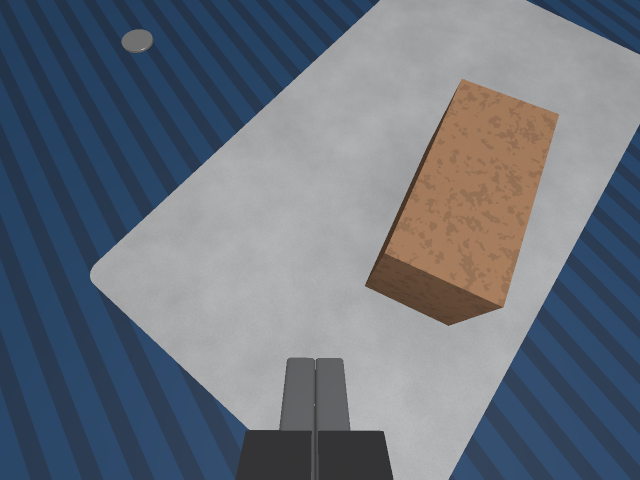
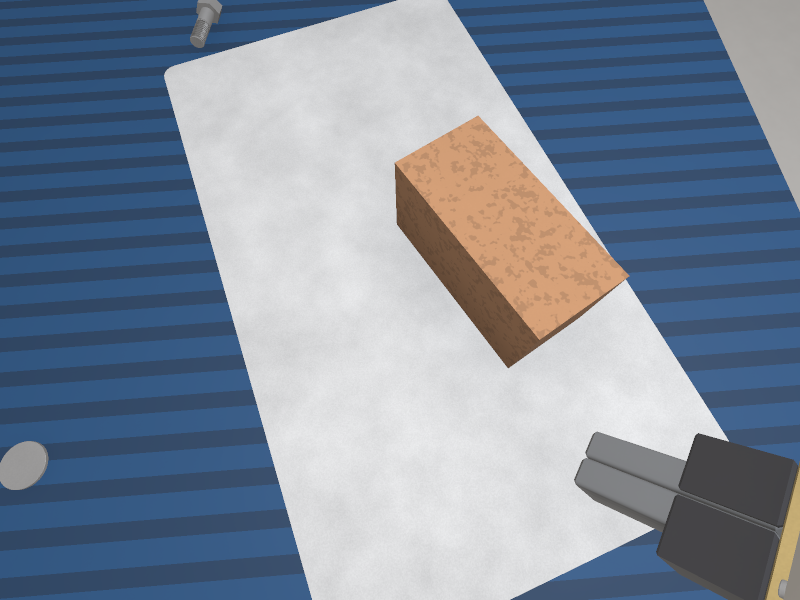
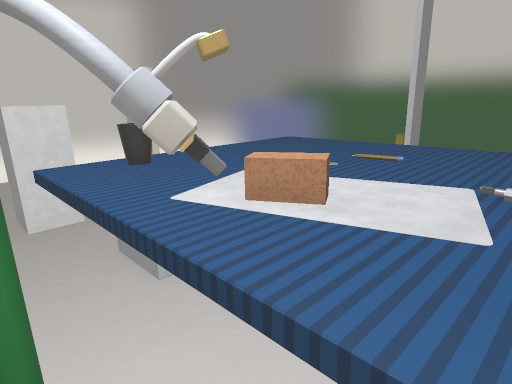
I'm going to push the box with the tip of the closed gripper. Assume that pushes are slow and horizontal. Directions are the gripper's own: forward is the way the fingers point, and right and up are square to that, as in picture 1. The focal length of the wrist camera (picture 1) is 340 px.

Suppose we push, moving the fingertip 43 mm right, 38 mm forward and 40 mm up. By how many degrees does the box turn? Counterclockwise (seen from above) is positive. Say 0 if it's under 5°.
0

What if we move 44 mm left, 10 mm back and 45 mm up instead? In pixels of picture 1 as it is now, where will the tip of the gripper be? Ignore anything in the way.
(200, 304)
